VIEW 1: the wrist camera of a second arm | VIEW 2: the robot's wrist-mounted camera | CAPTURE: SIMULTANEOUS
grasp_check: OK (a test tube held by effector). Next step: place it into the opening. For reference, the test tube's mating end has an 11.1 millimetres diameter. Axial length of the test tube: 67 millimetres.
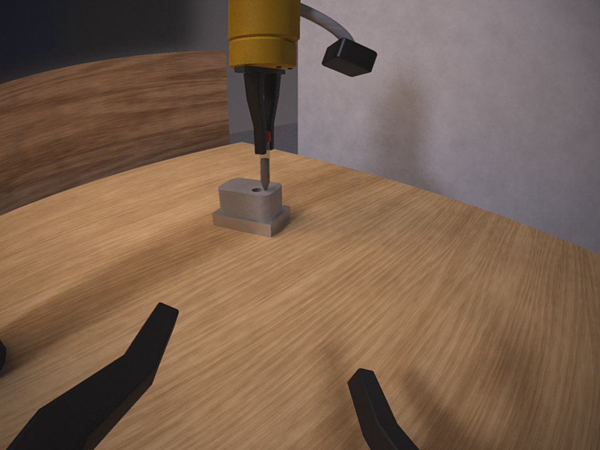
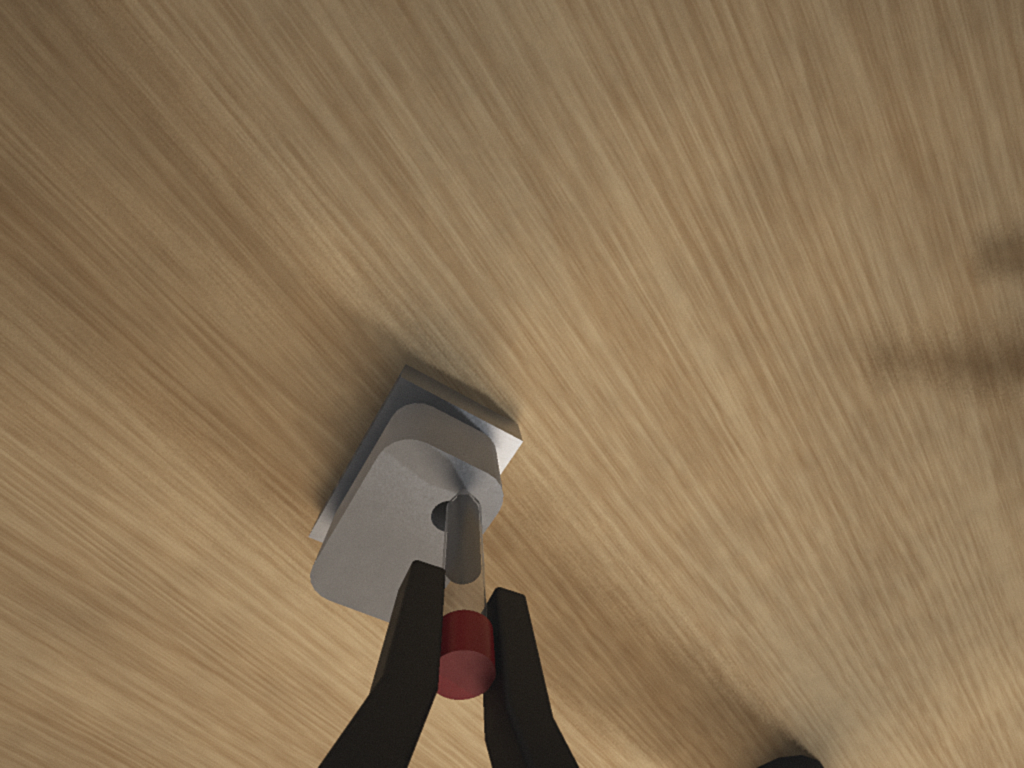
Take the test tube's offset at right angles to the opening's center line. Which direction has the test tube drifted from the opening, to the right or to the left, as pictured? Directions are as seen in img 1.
It has drifted to the right.

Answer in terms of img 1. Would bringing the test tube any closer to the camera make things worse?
Yes
